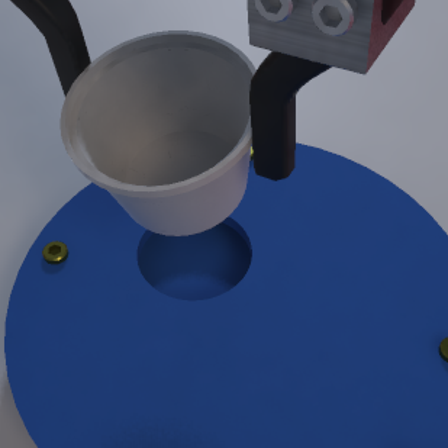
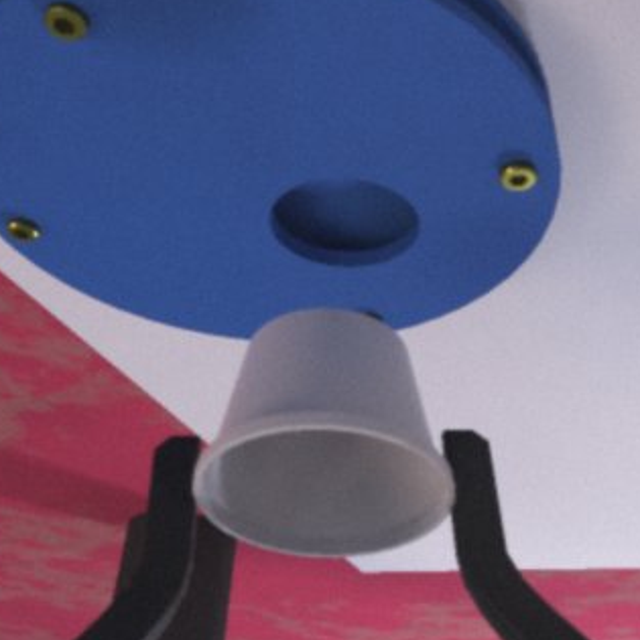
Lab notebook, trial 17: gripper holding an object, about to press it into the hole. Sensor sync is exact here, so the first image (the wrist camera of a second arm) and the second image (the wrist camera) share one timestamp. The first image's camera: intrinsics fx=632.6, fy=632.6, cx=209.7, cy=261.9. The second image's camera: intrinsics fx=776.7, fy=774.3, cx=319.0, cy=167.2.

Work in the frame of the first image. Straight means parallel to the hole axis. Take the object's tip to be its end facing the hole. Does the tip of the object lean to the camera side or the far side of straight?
It leans to the far side, by 8°.
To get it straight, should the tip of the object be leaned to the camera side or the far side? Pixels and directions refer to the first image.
Lean it 8° to the camera side.
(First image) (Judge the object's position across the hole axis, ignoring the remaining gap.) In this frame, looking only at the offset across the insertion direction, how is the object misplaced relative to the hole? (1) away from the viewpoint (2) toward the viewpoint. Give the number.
2
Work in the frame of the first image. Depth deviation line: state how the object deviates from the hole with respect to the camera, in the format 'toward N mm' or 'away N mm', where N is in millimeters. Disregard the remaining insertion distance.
toward 4.3 mm
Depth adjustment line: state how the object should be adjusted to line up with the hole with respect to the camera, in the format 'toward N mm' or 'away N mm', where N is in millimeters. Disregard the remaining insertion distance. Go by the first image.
away 4.3 mm
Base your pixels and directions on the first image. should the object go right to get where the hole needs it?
yes
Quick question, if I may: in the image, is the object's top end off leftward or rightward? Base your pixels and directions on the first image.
It is off 8° leftward.
